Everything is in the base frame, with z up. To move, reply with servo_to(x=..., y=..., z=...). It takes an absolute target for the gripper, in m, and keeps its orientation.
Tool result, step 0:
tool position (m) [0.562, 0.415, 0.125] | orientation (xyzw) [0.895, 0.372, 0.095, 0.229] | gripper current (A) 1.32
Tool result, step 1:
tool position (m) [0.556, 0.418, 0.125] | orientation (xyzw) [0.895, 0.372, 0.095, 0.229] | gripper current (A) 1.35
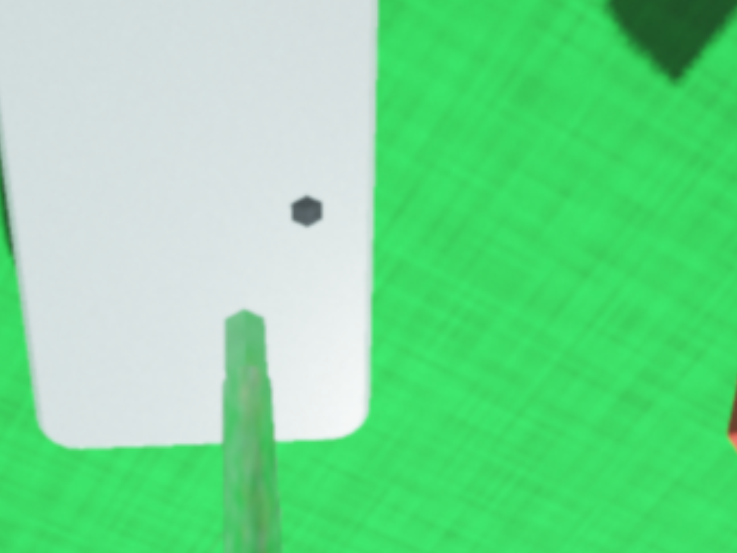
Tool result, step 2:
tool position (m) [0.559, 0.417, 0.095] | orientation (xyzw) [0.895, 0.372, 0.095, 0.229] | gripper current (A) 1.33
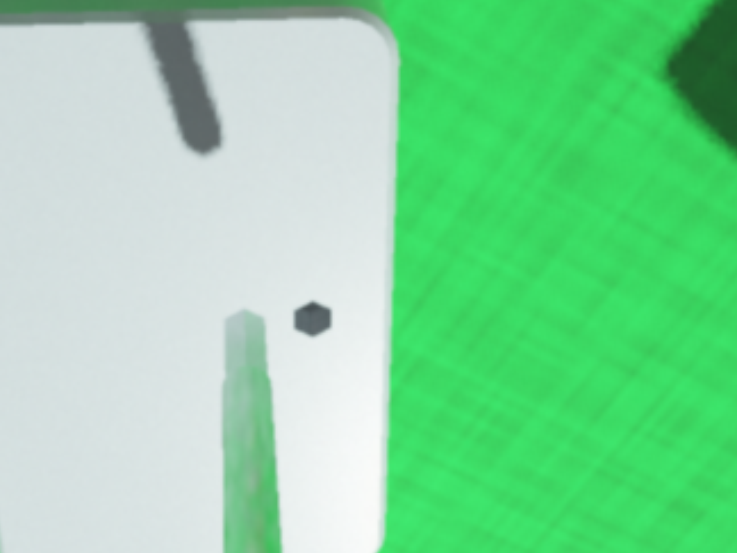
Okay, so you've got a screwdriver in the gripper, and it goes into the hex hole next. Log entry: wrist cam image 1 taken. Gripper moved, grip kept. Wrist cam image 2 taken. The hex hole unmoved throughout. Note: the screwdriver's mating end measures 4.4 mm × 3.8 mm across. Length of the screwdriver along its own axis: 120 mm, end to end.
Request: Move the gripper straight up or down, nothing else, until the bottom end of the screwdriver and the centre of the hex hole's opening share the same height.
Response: servo_to(x=0.559, y=0.417, z=0.080)
